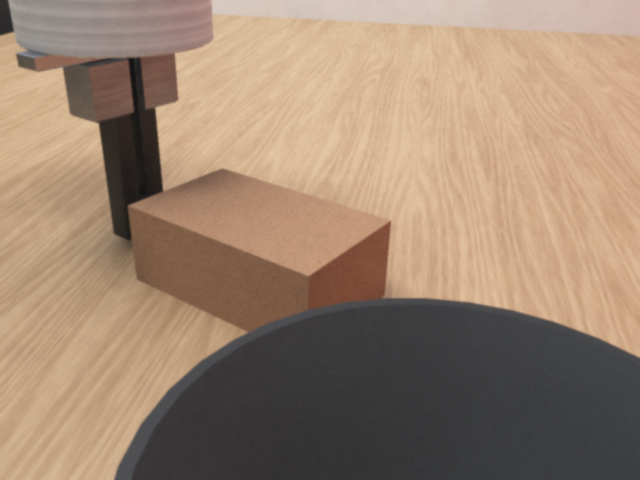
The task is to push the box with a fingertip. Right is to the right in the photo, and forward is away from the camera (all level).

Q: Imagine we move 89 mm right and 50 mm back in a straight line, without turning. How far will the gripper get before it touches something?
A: About 25 mm
